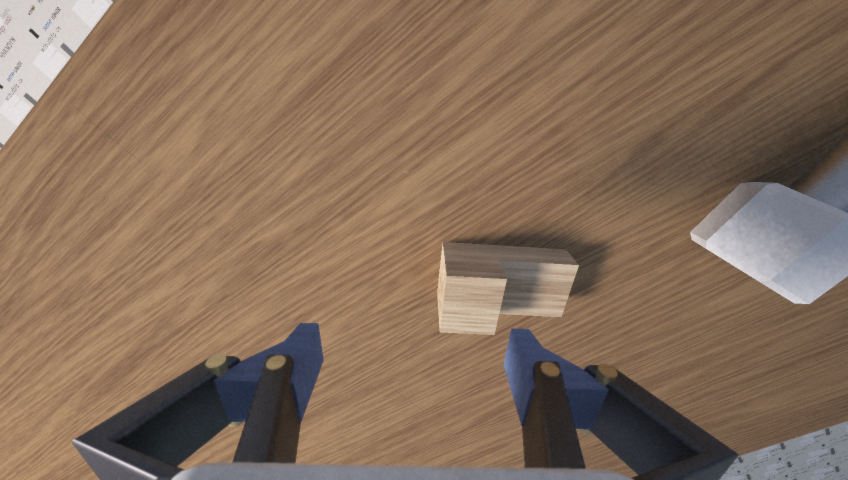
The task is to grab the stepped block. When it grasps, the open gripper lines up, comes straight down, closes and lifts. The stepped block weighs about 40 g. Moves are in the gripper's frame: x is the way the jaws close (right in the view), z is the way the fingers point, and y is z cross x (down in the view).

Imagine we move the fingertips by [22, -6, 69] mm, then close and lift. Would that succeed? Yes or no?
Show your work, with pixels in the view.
Open fingertips: [403, 234] and [521, 238]
Their height above the table: 21 mm
Way in: clear.
Between the pads: nothing. They close 6 mm to the side of it.
Answer: No

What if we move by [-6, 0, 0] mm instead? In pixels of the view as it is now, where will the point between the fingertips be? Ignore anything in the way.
[396, 344]

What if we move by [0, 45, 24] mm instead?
[413, 379]

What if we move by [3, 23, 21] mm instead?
[421, 348]

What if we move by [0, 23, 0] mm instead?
[413, 392]

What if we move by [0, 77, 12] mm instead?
[411, 450]

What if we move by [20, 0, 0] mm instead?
[475, 346]

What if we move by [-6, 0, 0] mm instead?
[397, 344]
